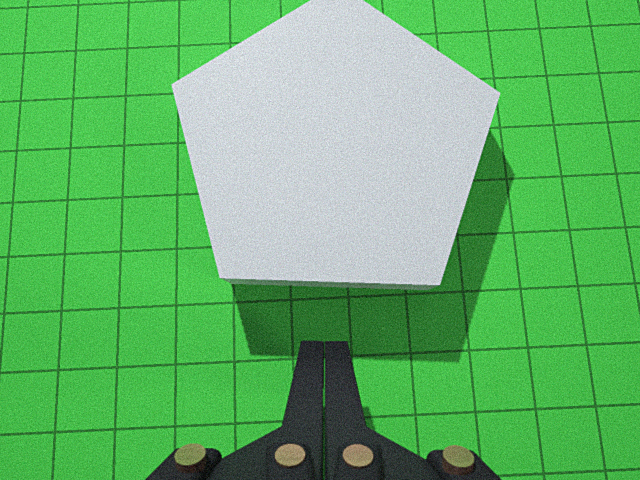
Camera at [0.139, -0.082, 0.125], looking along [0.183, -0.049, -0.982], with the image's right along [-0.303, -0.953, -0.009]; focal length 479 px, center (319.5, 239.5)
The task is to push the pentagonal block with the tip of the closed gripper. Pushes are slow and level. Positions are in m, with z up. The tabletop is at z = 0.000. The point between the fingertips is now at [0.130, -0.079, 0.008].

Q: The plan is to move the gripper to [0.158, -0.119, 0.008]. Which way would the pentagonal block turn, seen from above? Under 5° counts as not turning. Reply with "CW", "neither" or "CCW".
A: CCW

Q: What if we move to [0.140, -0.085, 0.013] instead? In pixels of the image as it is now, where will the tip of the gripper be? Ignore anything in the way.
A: [335, 324]

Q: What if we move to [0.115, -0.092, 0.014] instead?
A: [402, 424]
